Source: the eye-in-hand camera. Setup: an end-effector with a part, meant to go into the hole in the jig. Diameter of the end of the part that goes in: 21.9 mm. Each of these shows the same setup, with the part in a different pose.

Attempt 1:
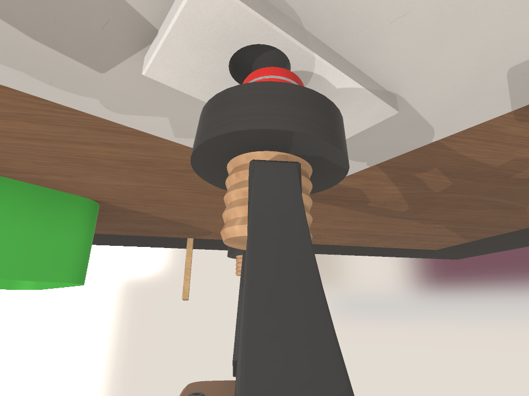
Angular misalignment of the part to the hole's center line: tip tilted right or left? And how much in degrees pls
3° right
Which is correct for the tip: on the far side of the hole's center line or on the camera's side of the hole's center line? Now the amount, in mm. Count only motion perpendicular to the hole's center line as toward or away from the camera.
0.6 mm to the far side
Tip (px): (273, 88)
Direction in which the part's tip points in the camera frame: [0.04, -0.94, 0.33]
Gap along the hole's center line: 8.1 mm

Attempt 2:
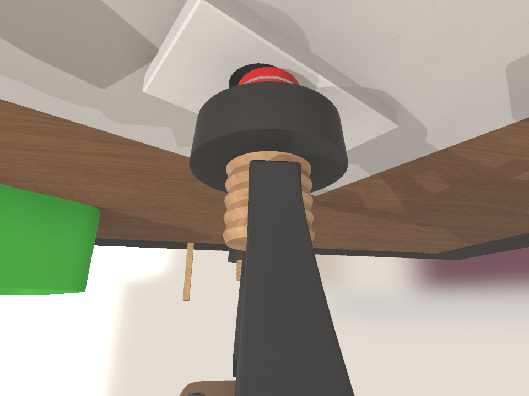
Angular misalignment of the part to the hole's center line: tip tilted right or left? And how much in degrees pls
0°
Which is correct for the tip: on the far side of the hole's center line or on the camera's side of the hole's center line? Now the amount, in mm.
1.7 mm to the camera's side
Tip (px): (268, 89)
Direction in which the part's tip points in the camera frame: [0.00, -0.94, 0.34]
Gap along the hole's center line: 2.5 mm

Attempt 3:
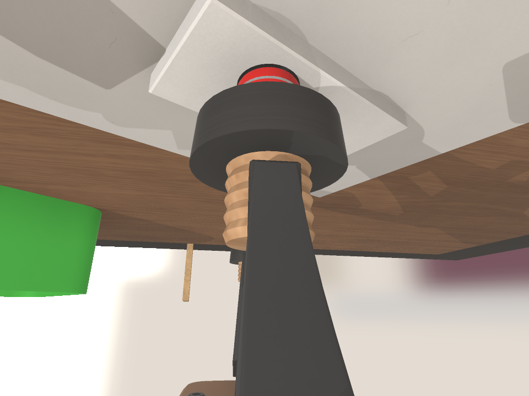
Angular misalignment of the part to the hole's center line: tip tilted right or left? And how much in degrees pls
0°
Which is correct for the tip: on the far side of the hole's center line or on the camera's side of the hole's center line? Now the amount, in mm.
0.1 mm to the camera's side
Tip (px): (268, 89)
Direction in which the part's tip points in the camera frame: [0.00, -0.94, 0.34]
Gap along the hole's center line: 0.8 mm

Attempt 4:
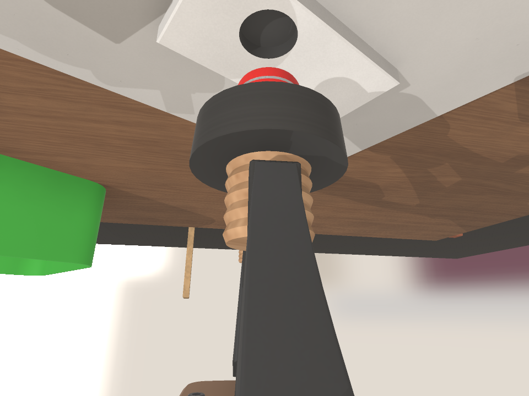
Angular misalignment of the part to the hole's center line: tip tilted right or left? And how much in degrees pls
0°
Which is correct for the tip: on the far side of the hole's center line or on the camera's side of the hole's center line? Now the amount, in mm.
0.0 mm
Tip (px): (268, 89)
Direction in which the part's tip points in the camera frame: [0.00, -0.94, 0.34]
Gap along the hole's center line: 24.2 mm

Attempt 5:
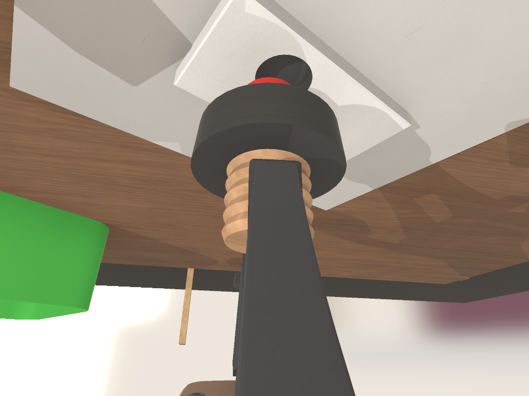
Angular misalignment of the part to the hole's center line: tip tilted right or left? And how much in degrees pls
0°
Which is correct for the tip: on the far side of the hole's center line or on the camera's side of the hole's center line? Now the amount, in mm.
0.8 mm to the camera's side
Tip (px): (269, 100)
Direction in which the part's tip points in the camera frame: [0.01, -0.89, 0.45]
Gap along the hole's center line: 11.2 mm

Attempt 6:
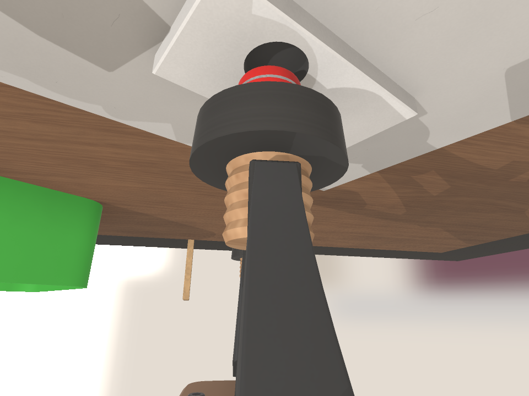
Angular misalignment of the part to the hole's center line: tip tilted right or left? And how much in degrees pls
0°
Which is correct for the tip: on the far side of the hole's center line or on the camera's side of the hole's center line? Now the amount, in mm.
4.0 mm to the far side
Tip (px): (269, 87)
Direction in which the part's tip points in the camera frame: [0.01, -0.95, 0.32]
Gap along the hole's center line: 4.6 mm

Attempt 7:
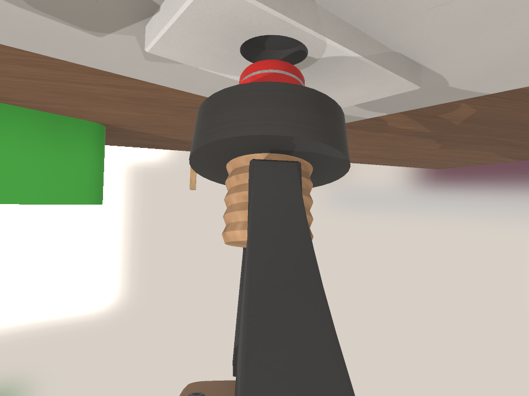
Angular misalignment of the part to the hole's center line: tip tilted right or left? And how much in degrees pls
1° left
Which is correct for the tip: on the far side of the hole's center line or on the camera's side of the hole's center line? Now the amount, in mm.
3.6 mm to the far side
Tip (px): (272, 80)
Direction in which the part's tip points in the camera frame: [0.03, -0.97, 0.24]
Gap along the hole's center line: 7.7 mm

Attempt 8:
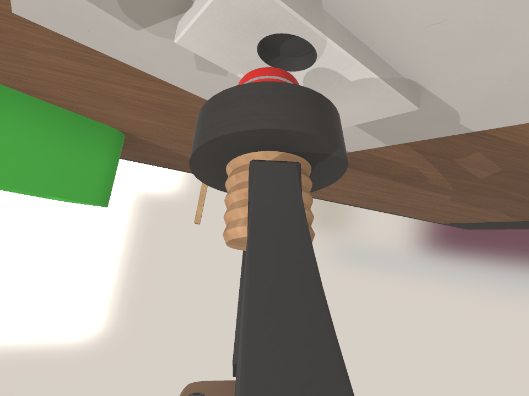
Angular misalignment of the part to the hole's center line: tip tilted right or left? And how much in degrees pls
9° left
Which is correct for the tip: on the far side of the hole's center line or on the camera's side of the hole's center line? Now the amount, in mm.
2.1 mm to the camera's side
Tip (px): (268, 89)
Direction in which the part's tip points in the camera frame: [0.00, -0.94, 0.34]
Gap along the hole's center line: 15.7 mm
